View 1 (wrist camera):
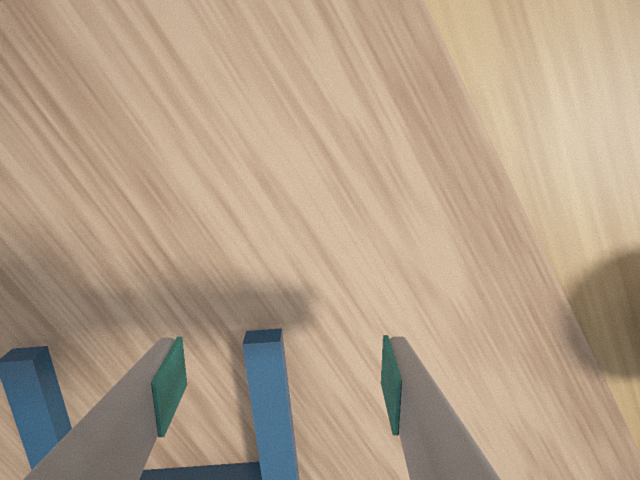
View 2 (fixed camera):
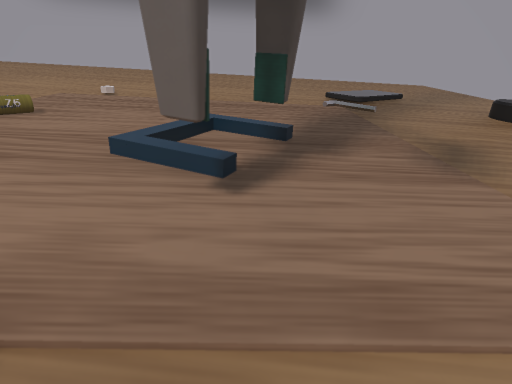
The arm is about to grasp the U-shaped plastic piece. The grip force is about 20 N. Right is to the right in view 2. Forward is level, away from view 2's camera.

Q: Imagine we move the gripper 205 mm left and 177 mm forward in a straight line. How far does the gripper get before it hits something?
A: All the way
